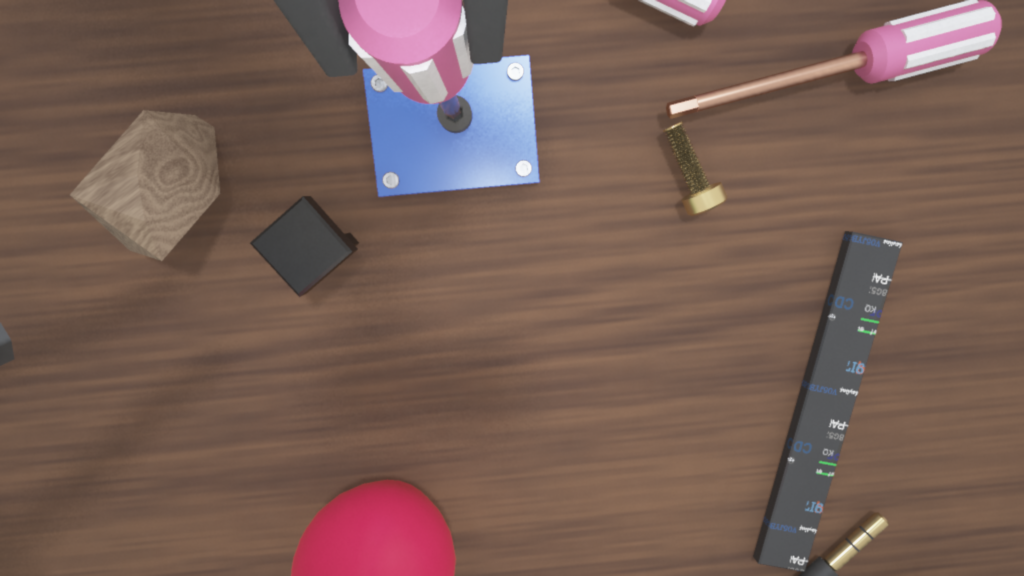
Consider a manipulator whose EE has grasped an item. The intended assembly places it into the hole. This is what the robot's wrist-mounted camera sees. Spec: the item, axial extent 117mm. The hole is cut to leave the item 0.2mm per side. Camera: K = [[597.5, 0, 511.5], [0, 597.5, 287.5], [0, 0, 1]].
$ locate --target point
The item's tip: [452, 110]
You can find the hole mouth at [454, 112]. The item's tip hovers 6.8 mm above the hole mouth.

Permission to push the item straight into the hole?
Yes. It's lined up and straight, so guide it straight in.
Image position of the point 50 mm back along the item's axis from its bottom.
[439, 81]
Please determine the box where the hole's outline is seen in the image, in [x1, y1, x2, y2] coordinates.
[446, 104, 462, 121]
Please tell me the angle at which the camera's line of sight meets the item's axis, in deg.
9°
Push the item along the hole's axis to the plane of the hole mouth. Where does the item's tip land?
[454, 112]
